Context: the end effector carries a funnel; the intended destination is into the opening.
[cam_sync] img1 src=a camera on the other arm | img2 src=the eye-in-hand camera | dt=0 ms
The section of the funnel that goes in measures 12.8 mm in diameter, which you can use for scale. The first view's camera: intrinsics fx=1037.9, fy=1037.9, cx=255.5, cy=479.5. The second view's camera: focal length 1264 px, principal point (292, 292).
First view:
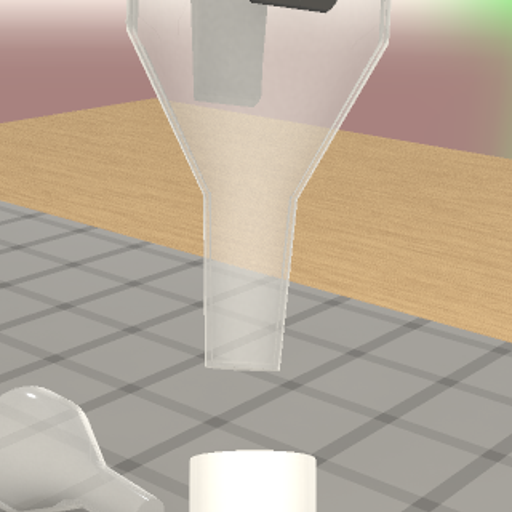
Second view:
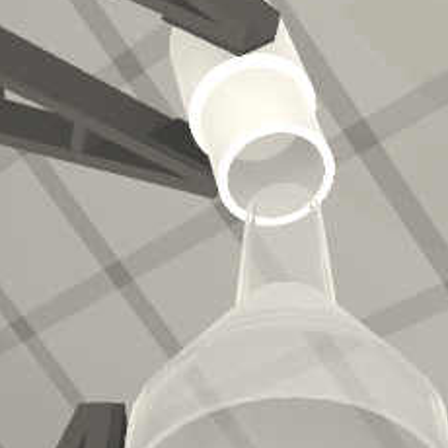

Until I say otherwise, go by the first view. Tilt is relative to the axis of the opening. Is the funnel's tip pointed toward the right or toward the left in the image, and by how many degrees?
Toward the left, 3°
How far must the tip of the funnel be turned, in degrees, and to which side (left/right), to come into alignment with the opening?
3 degrees, right
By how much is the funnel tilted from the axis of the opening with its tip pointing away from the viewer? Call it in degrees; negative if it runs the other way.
10
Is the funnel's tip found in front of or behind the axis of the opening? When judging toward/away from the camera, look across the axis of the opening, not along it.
in front
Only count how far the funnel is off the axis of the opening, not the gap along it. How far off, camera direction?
2 mm too close to the camera.
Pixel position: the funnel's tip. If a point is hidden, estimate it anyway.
(242, 368)
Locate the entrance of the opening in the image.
(252, 459)
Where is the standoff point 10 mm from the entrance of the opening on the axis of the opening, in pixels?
(252, 388)
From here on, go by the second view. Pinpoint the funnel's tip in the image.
(283, 214)
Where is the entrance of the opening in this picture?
(276, 176)
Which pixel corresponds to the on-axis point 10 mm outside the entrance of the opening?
(290, 214)
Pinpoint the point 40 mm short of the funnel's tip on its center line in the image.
(288, 419)
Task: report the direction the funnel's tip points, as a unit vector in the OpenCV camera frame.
[-0.02, -0.62, 0.78]
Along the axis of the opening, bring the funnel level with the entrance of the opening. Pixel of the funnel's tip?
(266, 167)
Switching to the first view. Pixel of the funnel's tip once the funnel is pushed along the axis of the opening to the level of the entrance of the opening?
(242, 457)
